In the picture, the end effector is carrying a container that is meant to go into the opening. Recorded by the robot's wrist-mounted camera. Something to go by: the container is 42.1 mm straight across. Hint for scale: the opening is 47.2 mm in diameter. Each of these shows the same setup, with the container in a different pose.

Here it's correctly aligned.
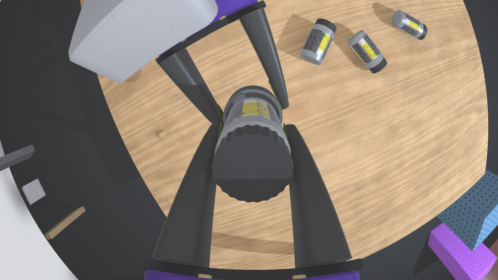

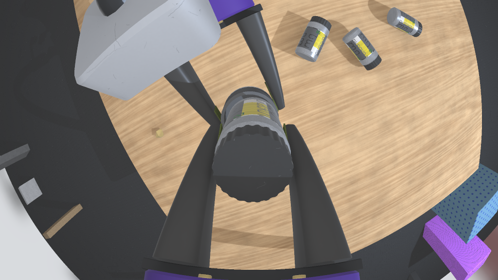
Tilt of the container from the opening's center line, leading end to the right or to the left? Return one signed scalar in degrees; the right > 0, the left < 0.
2

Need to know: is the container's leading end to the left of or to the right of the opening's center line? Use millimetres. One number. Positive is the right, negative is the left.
2.5

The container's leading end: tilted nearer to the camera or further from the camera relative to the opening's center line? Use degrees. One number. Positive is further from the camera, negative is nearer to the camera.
2

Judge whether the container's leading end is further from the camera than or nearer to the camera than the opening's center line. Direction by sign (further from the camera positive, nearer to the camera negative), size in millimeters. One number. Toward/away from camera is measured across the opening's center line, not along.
-2.9

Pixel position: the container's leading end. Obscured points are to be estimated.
[252, 121]

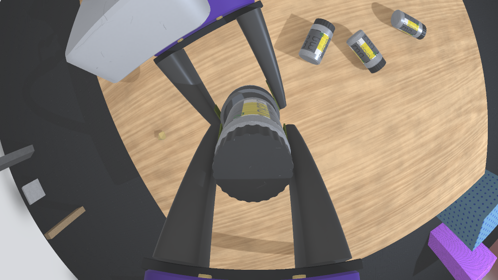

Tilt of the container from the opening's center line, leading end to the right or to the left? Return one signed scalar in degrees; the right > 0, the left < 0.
0

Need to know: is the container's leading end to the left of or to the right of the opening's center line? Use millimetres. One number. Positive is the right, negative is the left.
2.3

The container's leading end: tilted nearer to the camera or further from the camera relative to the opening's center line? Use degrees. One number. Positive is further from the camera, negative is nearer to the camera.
0

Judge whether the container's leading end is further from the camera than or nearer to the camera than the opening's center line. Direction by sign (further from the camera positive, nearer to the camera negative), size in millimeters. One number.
0.1

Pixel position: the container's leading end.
[252, 121]
